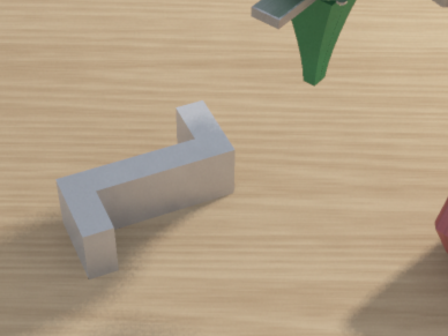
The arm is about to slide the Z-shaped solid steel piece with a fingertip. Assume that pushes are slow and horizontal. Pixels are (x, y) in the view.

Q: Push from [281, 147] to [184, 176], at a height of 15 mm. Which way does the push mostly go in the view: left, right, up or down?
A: left

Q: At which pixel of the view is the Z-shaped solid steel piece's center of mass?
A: [148, 186]

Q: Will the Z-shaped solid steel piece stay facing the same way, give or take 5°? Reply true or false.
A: true
